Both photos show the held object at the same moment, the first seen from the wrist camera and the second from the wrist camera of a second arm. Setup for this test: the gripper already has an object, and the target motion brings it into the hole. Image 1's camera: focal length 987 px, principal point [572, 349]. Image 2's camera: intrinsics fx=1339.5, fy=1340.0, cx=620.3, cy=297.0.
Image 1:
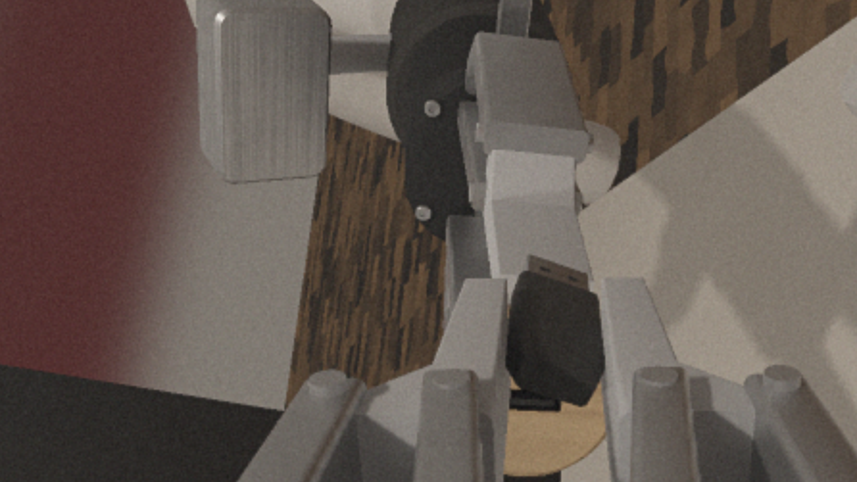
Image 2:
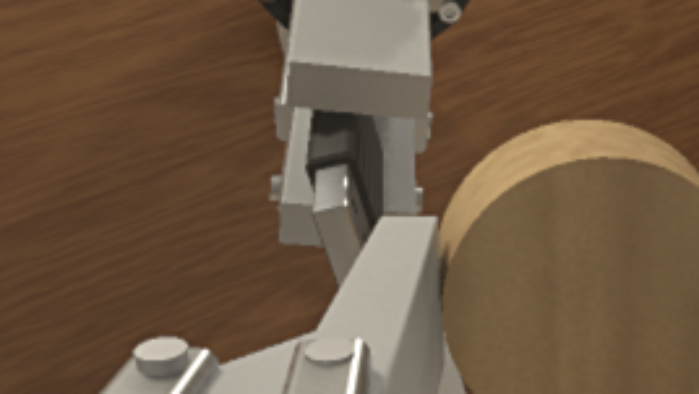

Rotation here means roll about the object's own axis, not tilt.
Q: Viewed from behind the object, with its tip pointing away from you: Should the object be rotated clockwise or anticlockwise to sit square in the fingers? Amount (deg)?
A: 20° anticlockwise

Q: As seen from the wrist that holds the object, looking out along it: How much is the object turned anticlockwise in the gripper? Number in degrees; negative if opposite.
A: -20

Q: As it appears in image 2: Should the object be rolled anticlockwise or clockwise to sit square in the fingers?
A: Clockwise

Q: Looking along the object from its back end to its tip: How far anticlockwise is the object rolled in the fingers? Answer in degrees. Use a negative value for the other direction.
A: -20
